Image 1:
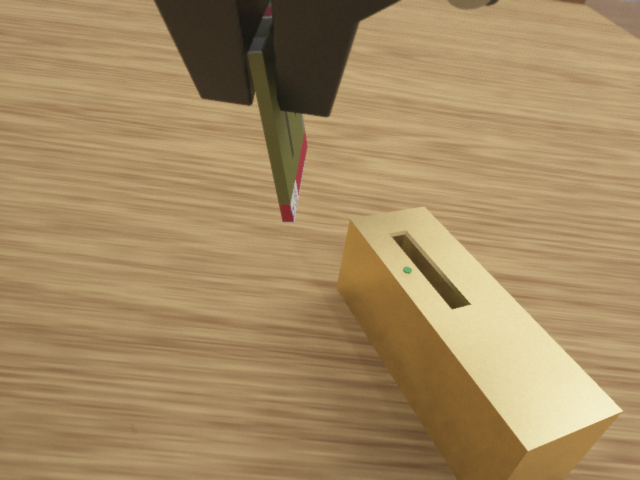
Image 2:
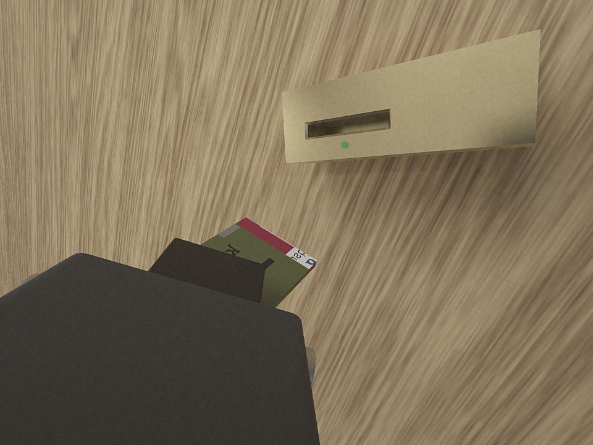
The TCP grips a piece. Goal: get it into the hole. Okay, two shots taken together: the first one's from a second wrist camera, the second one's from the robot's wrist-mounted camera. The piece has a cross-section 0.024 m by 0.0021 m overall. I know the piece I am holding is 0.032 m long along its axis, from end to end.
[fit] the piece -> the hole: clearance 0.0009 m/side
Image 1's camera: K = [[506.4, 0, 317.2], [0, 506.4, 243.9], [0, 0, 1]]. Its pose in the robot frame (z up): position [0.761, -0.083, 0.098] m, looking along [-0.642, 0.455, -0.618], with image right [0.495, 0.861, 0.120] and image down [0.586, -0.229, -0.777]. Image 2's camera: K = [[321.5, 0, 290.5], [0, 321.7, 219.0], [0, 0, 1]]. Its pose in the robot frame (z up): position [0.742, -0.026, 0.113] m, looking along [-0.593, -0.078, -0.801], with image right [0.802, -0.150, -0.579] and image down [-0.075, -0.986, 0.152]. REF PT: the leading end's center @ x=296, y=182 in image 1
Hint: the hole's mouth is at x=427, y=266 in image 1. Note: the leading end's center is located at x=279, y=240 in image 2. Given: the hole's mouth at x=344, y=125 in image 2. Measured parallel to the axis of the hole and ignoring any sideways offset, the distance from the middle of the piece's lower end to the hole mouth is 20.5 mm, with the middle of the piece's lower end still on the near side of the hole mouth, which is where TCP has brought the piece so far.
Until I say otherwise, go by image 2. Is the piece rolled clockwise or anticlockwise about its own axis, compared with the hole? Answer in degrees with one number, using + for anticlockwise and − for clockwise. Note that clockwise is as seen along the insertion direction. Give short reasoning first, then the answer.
Across its leading end, its midline runs from x=245, y=219 to x=316, y=263
Matched to the hole, that would run from x=247, y=237 to x=317, y=243
So it's rolled about 28° clockwise
=> -28
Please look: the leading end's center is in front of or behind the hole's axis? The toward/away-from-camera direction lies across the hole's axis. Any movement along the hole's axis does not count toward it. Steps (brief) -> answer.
Image 2: leading end at x=279, y=240, hole at x=344, y=125
Image 1: leading end at x=296, y=182, hole at x=427, y=266
Let g be the gap along the axis, d the offset away from image 2's camera, and s the offset downward in image 2
s ≈ 30.0 mm
In image 2 it looks 10.5 mm out along the axis: 0.45 g + 0.84 d - 0.3 s = 10.5
In image 1 it looks 7.6 mm out along the axis: 0.79 g + 0.41 d - 0.45 s = 7.6
Solving: g = 20.3 mm, d = 12.3 mm
=> behind
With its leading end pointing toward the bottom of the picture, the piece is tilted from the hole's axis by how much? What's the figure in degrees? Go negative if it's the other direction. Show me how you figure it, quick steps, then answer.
Leading end at x=279, y=240
10 mm back along its center line: x=256, y=258
If it were straight, that would be at x=255, y=248
The difference has a component of 9.8 px toward the bottom of the picture
At about 3.96 px/mm, that's 9.8 / 3.96 = 2.5 mm
Its rear end leans asin(2.5 / 10) = 14° that way, so its leading end points toward the top of the picture
=> -14
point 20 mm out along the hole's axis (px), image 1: x=451, y=194
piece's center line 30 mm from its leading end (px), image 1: x=270, y=30
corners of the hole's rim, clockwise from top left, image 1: x=392, y=234, x=405, y=232, x=467, y=303, x=452, y=307
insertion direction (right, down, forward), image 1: [-0.12, 0.78, 0.62]
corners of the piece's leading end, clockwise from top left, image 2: x=246, y=216, x=317, y=260, x=315, y=266, x=245, y=222
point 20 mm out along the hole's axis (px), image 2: x=307, y=118
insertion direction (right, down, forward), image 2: [0.58, -0.15, 0.80]
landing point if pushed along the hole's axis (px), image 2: x=318, y=227
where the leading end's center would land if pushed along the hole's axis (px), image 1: x=287, y=261
